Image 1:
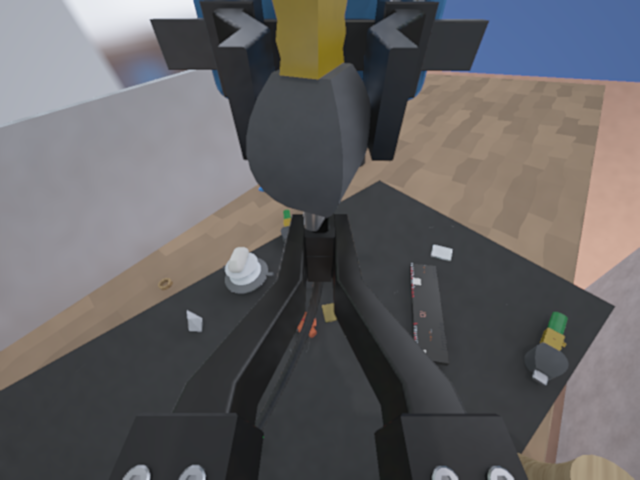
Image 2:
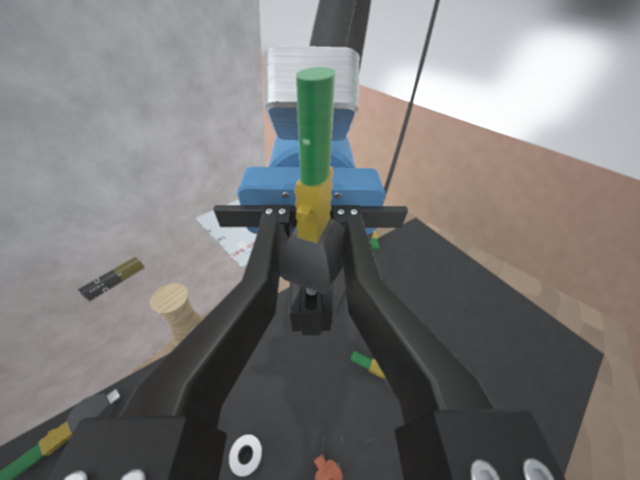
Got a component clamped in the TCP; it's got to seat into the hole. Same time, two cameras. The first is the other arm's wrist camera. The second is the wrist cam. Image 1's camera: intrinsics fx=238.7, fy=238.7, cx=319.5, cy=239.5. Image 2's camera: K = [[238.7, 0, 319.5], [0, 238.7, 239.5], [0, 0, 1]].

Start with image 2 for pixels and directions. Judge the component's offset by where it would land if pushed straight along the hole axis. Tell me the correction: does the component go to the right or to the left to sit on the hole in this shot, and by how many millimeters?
To the left, 1.1 millimeters

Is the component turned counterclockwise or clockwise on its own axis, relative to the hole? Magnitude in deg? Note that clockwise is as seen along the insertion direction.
clockwise, 21 deg

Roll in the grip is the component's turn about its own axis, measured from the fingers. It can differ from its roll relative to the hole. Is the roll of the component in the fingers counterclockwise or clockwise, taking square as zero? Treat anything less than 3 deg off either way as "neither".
clockwise

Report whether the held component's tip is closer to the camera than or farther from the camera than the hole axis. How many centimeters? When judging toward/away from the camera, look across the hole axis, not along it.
farther, 0.40 cm
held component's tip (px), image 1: [316, 220]
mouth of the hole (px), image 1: [319, 220]
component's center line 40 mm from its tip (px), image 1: [314, 47]
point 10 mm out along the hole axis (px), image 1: [319, 194]
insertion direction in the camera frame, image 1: [0.00, 0.69, 0.73]
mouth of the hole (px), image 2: [311, 298]
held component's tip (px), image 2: [313, 286]
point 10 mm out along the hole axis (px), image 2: [311, 286]
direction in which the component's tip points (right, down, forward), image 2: [-0.02, 0.69, 0.72]
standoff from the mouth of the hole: 0.37 cm
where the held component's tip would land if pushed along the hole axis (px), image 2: [313, 290]
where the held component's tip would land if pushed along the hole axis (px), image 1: [316, 229]

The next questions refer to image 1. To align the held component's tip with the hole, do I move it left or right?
right
